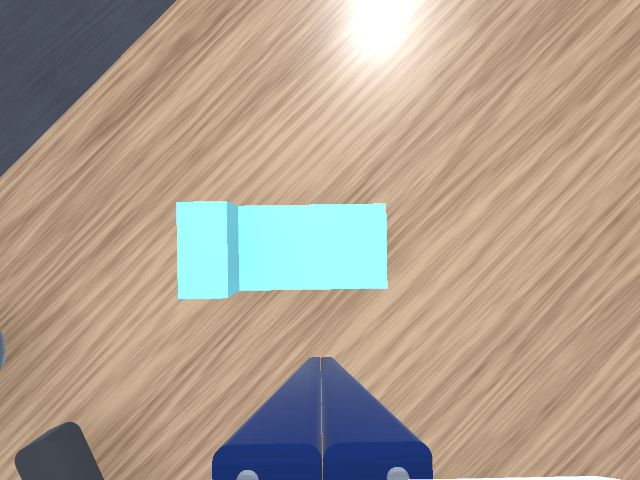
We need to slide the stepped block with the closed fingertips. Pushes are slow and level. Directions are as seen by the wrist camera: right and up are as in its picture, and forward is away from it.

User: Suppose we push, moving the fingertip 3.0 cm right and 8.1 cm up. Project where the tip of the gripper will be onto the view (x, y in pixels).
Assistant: (375, 214)

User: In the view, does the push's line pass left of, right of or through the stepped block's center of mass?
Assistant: Right of it

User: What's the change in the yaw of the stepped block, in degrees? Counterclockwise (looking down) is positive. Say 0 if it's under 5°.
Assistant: 35
